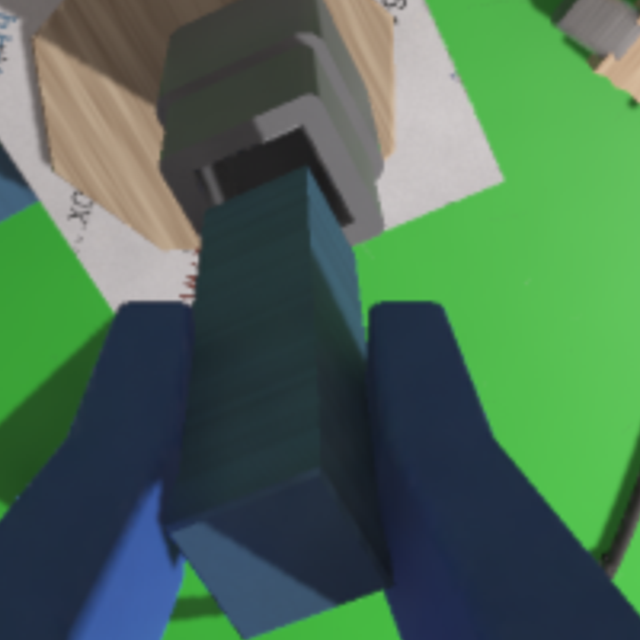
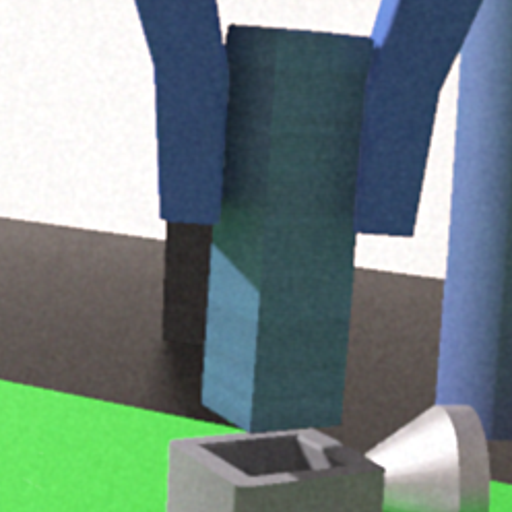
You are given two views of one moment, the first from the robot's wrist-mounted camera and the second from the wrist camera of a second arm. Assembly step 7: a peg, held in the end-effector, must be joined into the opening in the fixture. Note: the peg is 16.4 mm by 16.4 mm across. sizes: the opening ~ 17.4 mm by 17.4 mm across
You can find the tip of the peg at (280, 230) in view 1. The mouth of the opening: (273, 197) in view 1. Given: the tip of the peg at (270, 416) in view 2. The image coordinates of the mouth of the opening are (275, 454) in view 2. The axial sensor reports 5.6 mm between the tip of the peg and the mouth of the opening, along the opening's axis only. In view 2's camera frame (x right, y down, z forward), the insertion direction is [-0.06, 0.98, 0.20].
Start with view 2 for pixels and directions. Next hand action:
Move the peg 1 mm to the right and 2 mm nearer to the camera. Then slide it straight in.
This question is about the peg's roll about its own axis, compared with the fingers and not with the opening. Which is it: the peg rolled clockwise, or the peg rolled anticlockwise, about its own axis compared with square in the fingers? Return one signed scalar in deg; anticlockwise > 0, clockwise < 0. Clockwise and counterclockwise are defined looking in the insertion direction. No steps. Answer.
+26
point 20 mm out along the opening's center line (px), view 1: (275, 273)
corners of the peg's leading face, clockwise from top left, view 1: (210, 210), (304, 168), (350, 250), (257, 290)
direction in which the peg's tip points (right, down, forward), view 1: [0.00, -0.38, 0.93]
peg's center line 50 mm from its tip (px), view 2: (294, 101)
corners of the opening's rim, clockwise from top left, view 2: (202, 444), (297, 435), (350, 464), (252, 475)
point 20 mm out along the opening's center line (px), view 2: (282, 331)
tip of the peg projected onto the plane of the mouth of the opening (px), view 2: (269, 450)
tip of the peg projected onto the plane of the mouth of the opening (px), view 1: (279, 210)
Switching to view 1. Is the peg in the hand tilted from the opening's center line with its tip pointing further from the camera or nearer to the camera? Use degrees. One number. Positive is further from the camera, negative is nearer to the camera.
+1
